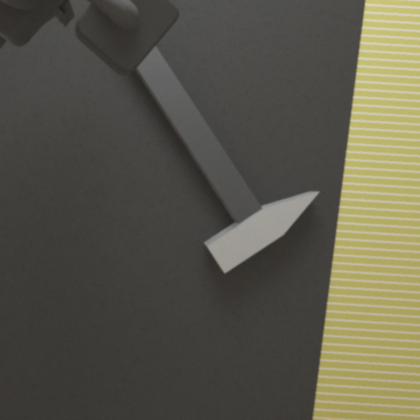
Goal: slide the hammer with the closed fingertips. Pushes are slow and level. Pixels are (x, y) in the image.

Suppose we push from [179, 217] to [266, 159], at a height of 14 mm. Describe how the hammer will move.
It slides, and turns clockwise by about 55° (seen from above).
